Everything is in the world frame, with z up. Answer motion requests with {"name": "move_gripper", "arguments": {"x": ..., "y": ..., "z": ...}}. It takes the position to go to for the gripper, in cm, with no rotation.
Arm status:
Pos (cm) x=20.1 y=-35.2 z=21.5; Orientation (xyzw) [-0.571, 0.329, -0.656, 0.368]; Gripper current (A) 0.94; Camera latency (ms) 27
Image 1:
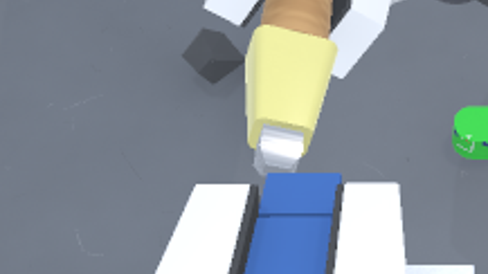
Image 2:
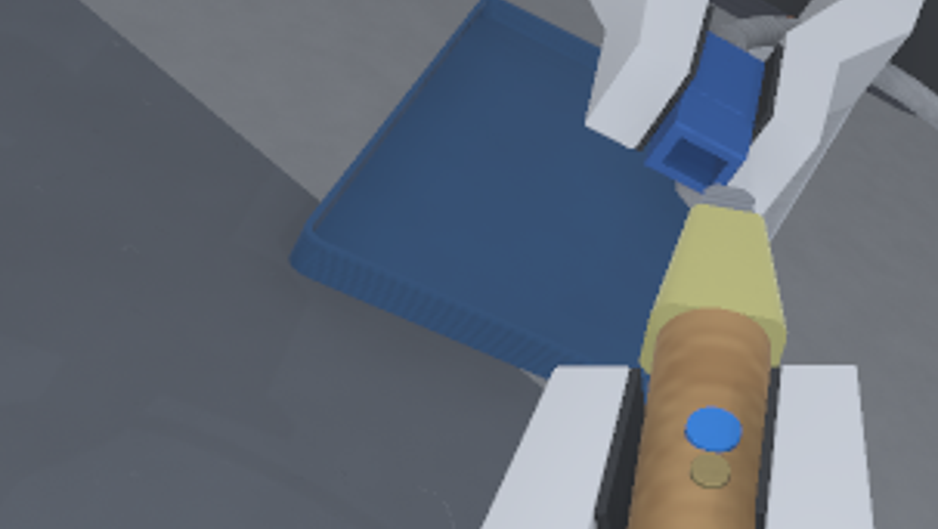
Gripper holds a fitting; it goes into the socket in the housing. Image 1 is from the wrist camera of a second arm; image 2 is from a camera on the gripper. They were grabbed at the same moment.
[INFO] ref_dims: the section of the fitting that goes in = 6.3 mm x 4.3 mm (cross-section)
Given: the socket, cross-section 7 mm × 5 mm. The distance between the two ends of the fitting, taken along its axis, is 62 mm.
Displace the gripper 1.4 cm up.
{"name": "move_gripper", "arguments": {"x": 20.1, "y": -35.2, "z": 22.9}}
